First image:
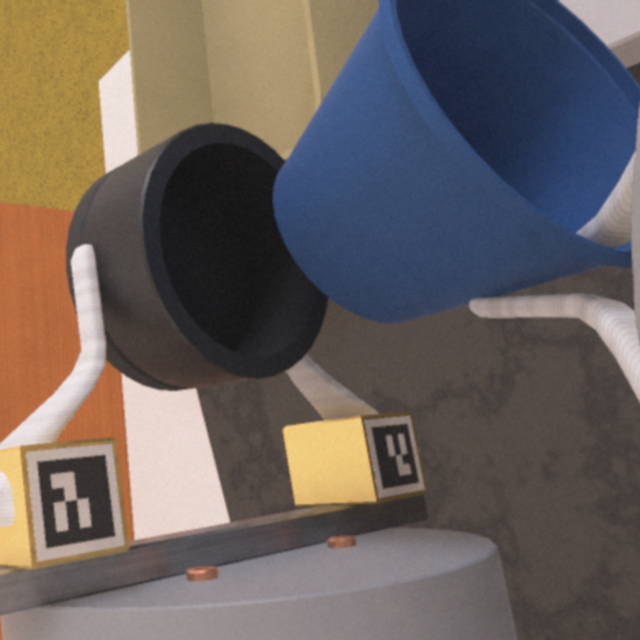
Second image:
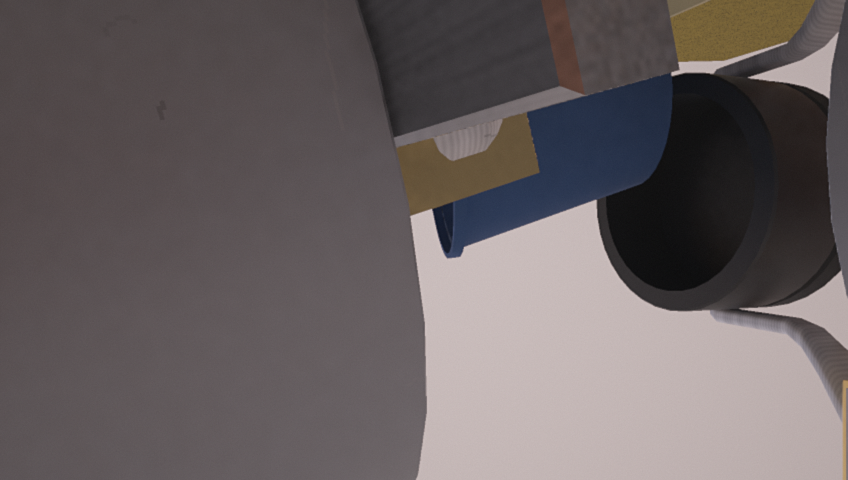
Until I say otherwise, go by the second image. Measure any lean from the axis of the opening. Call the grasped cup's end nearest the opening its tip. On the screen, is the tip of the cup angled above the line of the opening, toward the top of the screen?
Yes

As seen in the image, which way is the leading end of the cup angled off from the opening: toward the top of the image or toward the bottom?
top

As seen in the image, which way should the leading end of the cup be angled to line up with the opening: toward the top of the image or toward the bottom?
bottom

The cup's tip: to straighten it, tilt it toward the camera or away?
Away, by 14.3°.

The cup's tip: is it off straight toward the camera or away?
Toward, by 14.3°.

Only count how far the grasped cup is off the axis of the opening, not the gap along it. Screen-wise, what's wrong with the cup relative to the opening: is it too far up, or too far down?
It's too far up on the screen.

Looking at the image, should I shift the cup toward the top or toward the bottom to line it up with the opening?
Shift it toward the bottom of the image.

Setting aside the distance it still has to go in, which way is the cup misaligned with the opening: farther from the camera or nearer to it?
Farther
